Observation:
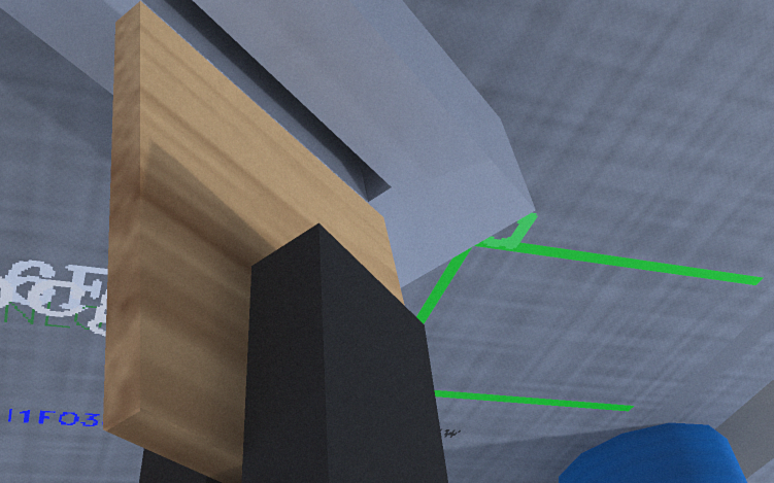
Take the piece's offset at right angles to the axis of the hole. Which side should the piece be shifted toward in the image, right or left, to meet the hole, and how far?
Right, 2.4 mm
